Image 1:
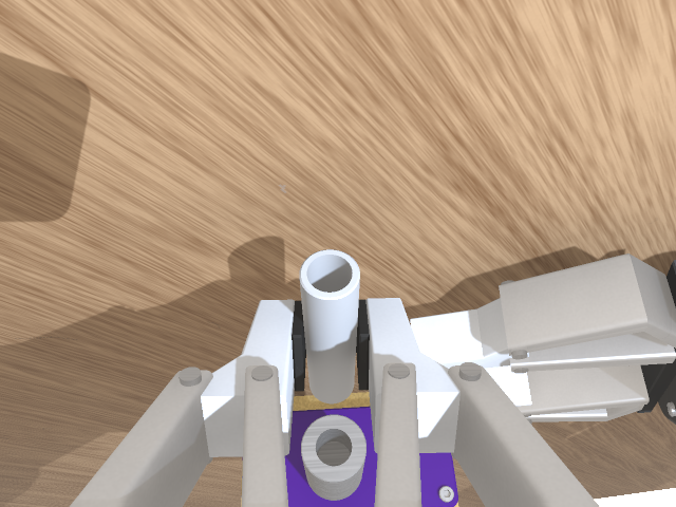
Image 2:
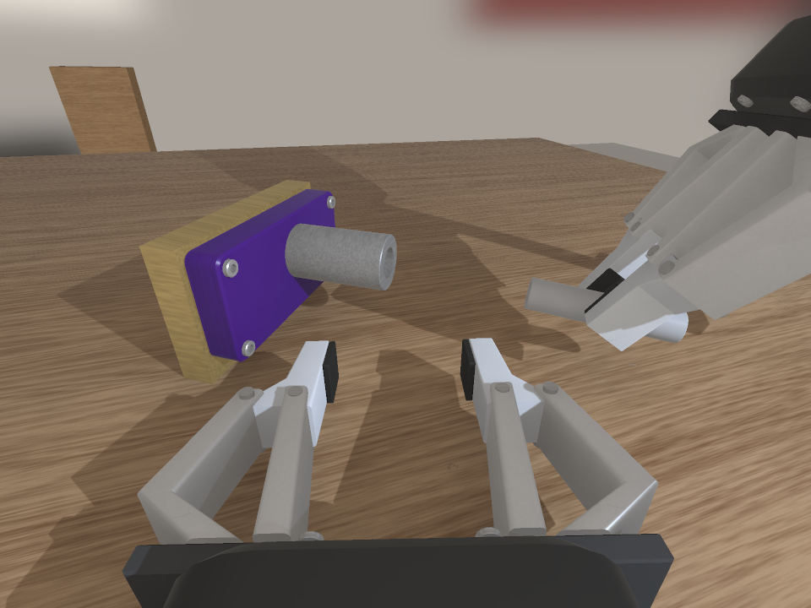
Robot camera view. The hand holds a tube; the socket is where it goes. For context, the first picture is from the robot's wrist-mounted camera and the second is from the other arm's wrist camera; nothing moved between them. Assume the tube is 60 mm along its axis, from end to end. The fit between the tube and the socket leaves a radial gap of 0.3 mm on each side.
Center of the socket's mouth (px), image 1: (333, 447)
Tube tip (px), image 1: (331, 382)
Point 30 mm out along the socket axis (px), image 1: (333, 427)
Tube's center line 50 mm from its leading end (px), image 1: (330, 296)
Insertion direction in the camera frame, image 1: [0.00, 0.52, 0.85]
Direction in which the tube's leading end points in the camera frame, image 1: [0.00, 0.59, 0.80]
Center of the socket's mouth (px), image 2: (388, 262)
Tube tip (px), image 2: (528, 292)
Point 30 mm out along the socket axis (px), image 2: (453, 271)
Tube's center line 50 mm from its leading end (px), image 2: (653, 320)
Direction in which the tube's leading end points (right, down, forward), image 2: [-0.96, -0.23, 0.18]
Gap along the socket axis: 62.6 mm
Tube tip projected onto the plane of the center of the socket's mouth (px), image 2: (388, 272)
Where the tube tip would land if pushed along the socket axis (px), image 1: (332, 433)
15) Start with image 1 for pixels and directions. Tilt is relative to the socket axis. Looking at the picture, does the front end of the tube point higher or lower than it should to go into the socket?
lower
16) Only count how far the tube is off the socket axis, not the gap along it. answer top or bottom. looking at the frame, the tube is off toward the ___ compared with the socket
top
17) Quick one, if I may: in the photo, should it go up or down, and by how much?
Down, 5.1 mm
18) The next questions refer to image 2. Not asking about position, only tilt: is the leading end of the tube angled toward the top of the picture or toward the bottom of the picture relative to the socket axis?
Up
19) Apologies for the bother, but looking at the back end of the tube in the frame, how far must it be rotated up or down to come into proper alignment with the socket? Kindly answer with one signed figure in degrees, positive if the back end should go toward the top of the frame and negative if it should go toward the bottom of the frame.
+5°
